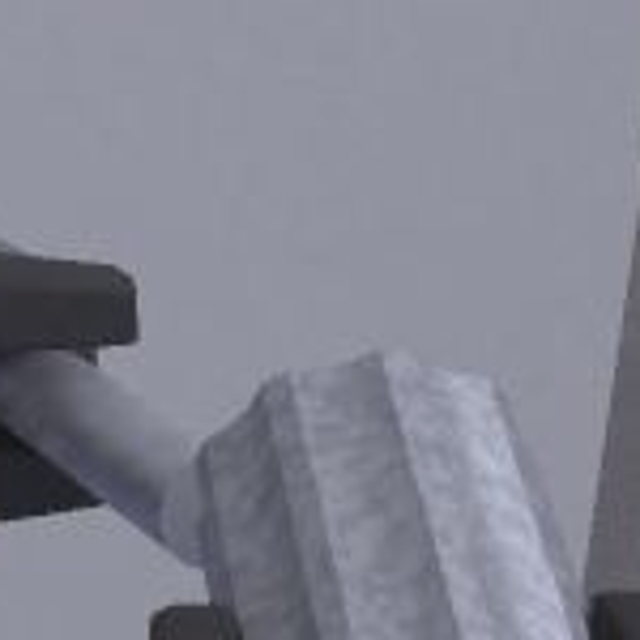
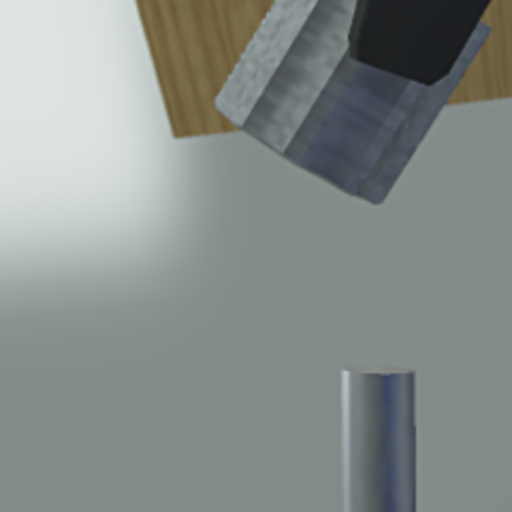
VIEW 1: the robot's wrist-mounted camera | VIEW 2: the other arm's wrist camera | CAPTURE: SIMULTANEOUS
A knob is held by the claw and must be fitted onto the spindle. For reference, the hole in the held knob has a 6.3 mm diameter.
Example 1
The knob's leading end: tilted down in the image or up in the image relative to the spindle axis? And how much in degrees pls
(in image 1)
Up, 30 degrees

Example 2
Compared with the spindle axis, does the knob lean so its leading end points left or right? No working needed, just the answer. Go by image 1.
Right

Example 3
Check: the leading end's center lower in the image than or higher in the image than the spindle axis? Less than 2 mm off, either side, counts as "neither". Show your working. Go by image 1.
Leading end at (360, 475), spindle at (212, 512)
Gap along the axis ≈ 17.8 mm
Pushed straight on, it lands at (208, 385)
Its miss has a component of 127.5 px up in the image
Scale that way ≈ 19.14 px/mm
Offset = 127.5 / 19.14 = 6.7 mm
Answer: Higher
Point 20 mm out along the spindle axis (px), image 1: (387, 635)
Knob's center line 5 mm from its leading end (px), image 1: (382, 559)
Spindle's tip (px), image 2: (377, 369)
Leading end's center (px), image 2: (296, 154)
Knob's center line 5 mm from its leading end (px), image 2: (327, 103)
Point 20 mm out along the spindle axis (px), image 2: (375, 128)
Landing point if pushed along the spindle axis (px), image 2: (297, 369)

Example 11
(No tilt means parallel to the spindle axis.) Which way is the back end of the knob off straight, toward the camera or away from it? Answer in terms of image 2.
Toward the camera, by 8°.

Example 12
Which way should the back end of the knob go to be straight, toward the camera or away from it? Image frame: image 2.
Away from the camera, by 8°.
